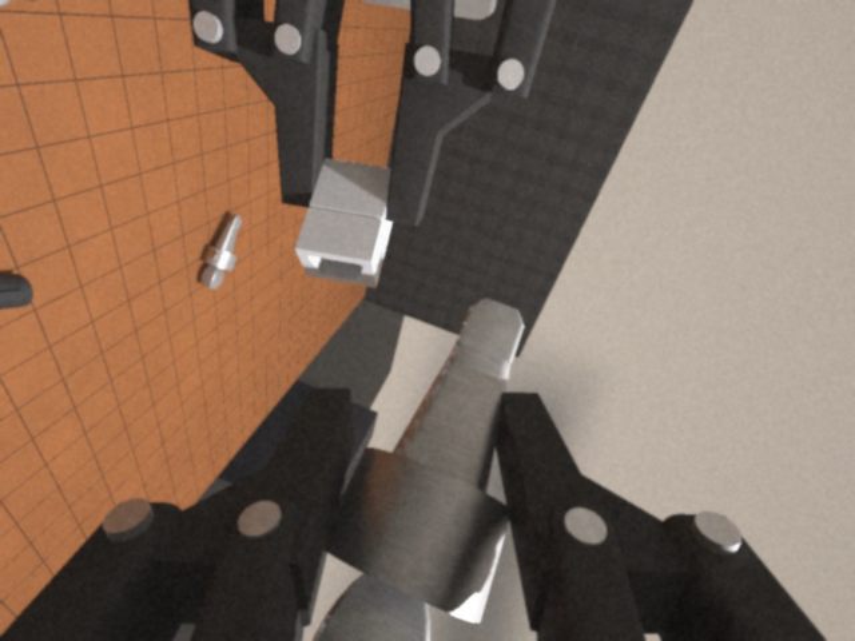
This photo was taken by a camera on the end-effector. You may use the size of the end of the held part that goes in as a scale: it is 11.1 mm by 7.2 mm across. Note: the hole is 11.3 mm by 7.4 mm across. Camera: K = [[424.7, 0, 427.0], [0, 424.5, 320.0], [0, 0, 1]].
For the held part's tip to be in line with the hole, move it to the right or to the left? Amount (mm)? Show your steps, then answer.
Tip at (499, 309), hole at (337, 269)
Gap along the axis ≈ 2.5 mm
Pushed straight in, it lands at (500, 298)
Its miss has a component of 165.5 px to the right
Scale that way ≈ 4.8 px/mm
Offset = 165.5 / 4.8 = 34.5 mm
Answer: Left, 34.5 mm
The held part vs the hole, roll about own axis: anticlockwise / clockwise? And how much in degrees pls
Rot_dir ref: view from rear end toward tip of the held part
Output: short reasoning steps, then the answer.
Across its tip, its midline runs from (483, 303) to (516, 315)
Matched to the hole, that would run from (483, 303) to (515, 315)
So it's rolled about 2° anticlockwise
Answer: Anticlockwise, 2 deg
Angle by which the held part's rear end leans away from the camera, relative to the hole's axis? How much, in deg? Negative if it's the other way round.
-4
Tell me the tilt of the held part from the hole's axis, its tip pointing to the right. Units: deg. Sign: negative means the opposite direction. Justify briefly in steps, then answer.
Tip at (499, 309)
50 mm back along its center line: (402, 569)
If it were straight, that would be at (468, 588)
The difference has a component of 71.4 px to the left
At about 6.3 px/mm, that's 71.4 / 6.3 = 11.3 mm
Its rear end leans asin(11.3 / 50) = 13° that way, so its tip points to the right
Answer: +13
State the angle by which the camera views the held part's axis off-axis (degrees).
59 deg
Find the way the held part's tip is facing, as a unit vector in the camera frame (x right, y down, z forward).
[0.38, -0.82, 0.44]
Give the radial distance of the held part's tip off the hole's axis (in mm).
34.5 mm
